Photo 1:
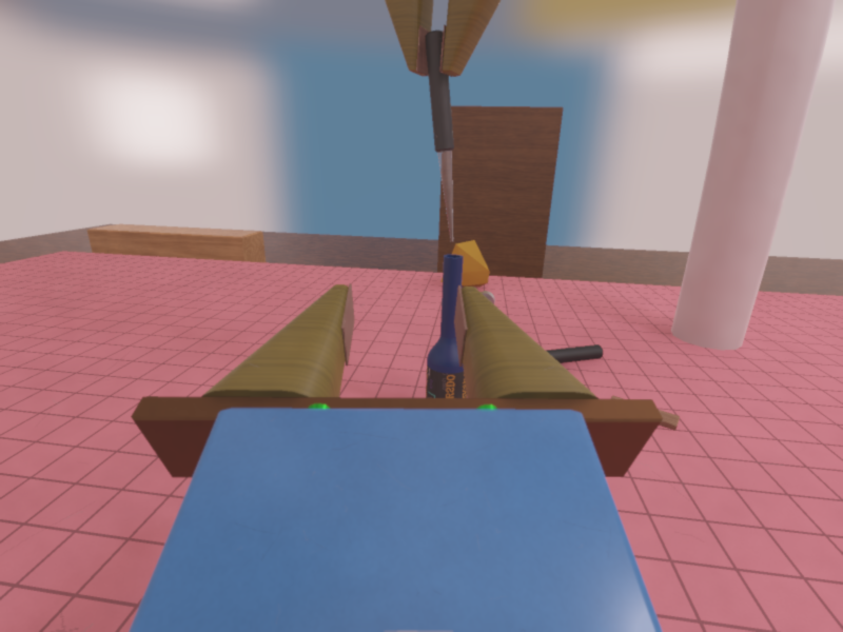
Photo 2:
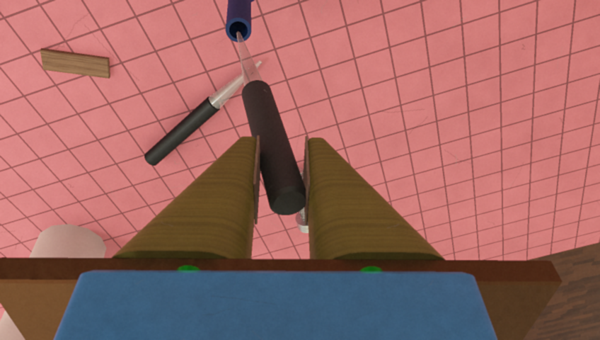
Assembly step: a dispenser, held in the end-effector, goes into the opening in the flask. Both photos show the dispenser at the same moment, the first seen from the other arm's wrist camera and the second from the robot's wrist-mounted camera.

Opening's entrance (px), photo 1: [453, 256]
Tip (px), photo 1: [452, 241]
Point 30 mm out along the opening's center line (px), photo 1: [456, 204]
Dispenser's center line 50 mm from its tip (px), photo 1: [444, 150]
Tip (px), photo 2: [238, 33]
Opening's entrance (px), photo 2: [238, 30]
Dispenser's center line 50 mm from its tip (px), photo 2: [256, 93]
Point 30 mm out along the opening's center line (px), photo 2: [237, 62]
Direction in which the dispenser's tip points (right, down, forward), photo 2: [-0.22, -0.64, 0.74]
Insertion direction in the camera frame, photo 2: [-0.08, -0.65, 0.75]
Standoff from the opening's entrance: 9.0 mm
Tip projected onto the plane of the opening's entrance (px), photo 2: [238, 24]
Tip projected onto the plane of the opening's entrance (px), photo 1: [451, 257]
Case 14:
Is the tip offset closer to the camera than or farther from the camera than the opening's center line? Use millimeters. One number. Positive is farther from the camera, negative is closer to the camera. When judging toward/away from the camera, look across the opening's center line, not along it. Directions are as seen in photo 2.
-2.6
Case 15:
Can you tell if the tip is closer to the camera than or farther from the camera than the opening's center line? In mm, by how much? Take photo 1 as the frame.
Closer, 2.3 mm
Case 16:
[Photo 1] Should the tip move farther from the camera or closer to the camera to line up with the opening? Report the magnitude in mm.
Farther, 2.3 mm
